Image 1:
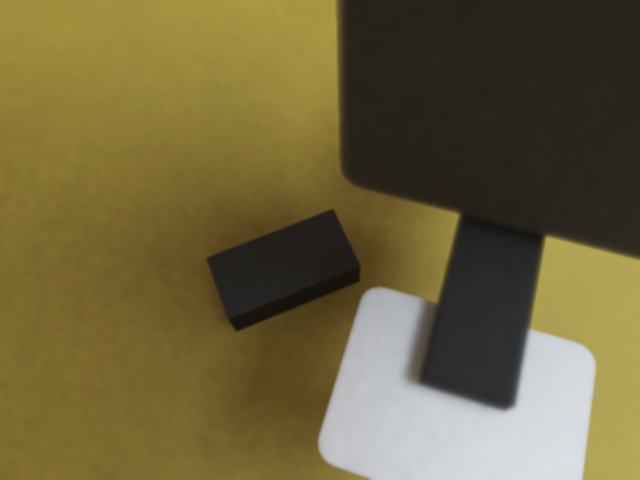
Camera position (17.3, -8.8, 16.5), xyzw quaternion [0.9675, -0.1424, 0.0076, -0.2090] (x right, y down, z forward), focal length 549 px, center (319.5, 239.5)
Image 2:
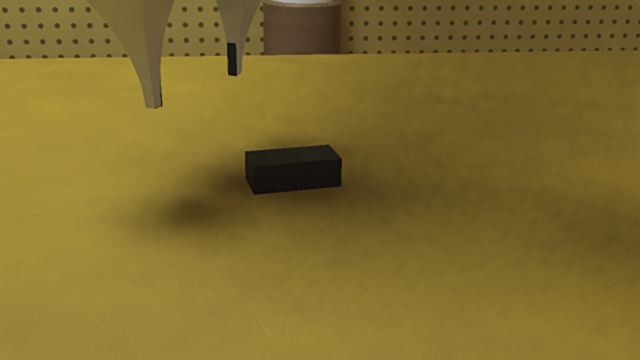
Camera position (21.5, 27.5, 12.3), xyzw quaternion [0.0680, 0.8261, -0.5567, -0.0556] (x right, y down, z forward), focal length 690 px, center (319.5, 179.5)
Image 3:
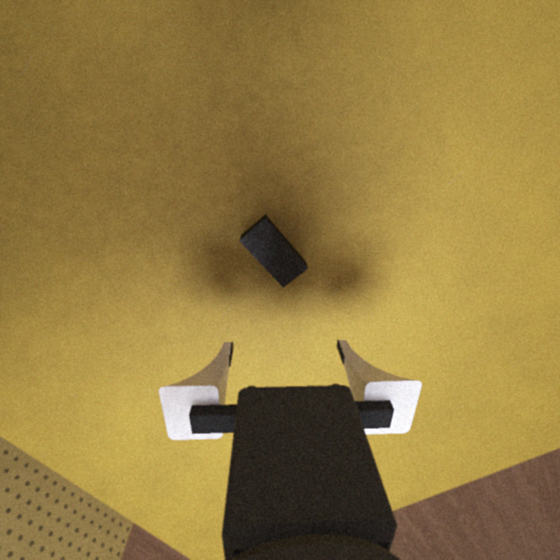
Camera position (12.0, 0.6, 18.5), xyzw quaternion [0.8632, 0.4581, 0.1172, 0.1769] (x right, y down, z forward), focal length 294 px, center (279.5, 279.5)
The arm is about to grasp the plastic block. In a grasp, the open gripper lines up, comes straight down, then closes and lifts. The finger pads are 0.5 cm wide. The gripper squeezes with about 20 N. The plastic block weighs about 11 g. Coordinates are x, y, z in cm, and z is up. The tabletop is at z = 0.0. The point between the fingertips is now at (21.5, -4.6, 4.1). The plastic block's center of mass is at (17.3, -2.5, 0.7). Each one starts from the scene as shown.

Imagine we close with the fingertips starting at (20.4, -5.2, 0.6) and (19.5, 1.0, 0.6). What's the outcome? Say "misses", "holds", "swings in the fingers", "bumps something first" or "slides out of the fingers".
misses

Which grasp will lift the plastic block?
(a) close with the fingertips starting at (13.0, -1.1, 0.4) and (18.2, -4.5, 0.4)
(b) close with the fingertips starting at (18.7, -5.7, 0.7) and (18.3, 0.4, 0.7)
(b)

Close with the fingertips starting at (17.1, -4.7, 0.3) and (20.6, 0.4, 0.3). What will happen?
It slips out as the fingers close.

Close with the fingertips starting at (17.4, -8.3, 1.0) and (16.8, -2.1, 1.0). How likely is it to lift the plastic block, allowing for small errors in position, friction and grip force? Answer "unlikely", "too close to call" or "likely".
unlikely

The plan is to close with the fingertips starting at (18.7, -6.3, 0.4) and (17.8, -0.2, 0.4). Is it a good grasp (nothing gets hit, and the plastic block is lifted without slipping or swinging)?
Yes.

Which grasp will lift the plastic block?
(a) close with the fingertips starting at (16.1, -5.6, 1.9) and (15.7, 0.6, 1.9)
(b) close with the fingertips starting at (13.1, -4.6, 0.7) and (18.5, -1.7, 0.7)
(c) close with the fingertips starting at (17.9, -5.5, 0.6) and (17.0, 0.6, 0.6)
(c)

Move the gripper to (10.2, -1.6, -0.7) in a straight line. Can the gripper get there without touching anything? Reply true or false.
false

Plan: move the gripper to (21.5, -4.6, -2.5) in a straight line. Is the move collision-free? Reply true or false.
false

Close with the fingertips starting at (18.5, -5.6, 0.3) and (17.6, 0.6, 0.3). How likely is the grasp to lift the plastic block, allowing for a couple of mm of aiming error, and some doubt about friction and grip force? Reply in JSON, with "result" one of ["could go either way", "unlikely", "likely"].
{"result": "likely"}

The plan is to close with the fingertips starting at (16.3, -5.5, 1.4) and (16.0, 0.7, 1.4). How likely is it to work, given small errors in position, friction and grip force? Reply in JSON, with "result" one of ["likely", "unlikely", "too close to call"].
{"result": "too close to call"}
